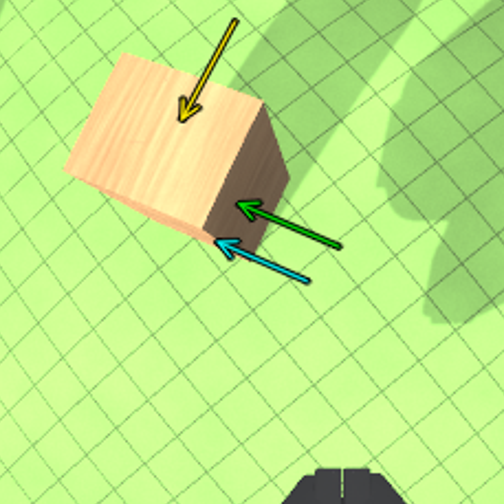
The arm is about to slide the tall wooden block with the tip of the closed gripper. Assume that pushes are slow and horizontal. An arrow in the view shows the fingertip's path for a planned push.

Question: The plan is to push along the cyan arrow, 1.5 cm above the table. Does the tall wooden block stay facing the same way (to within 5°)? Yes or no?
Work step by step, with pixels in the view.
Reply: The push goes from (307, 281) to (218, 242).
In the view, it goes mostly left.
The center of mass is at (195, 173). Projected to the push's height, it's at (210, 188).
The push's line passes below the center of mass.
Pushing left, below the center of mass, turns it clockwise.
Answer: No
